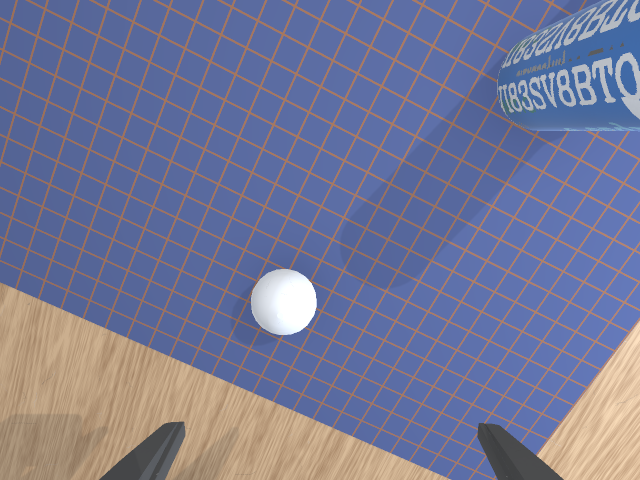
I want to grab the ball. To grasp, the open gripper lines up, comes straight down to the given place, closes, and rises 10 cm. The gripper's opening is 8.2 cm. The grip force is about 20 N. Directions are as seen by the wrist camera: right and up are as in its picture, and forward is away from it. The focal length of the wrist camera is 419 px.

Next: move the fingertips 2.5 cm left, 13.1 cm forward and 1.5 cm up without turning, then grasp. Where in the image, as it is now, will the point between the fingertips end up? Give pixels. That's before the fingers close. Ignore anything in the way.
(283, 303)

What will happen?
It's held firmly, and lifts cleanly.

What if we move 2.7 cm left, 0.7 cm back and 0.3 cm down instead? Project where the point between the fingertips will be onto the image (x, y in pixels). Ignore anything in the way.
(230, 449)

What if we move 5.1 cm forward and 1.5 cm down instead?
(327, 407)
